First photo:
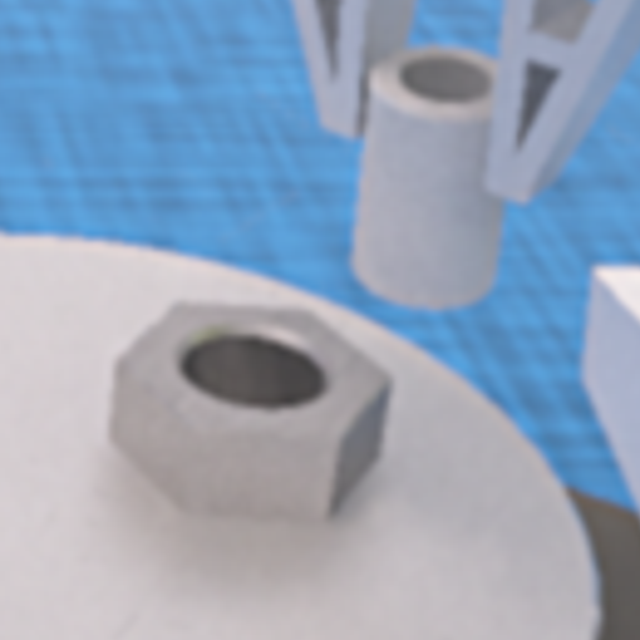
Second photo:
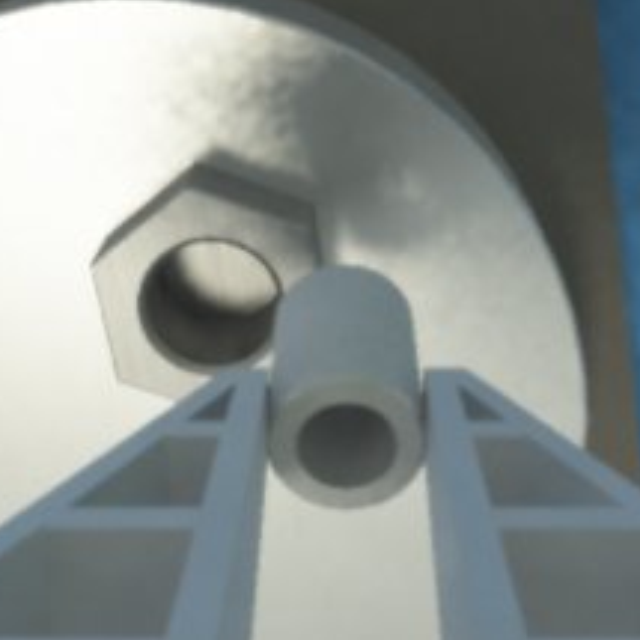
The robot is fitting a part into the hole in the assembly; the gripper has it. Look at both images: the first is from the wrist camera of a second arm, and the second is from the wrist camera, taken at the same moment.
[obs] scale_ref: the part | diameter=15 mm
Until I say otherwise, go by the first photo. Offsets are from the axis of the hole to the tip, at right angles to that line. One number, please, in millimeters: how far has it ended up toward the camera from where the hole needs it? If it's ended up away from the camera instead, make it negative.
+3.4 mm
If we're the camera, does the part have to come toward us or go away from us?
away from us
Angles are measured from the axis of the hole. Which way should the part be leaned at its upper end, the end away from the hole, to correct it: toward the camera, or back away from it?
Back away from it
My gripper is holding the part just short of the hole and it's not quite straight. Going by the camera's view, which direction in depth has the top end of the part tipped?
Toward the camera
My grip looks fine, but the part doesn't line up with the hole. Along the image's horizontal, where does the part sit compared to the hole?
To the right of it.
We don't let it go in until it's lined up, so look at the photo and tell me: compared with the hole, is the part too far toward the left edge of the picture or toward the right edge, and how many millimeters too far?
Toward the right edge, 16.4 mm
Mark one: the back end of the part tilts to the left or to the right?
left
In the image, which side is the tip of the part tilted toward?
Right
